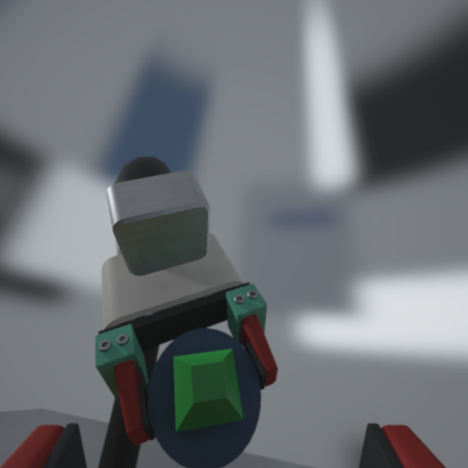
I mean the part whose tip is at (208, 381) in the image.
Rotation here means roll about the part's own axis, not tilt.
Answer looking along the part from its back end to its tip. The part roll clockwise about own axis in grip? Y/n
no
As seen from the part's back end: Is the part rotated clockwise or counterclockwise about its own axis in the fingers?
counterclockwise
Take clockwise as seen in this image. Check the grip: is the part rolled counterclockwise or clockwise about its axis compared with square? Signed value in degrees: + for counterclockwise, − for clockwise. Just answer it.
-13
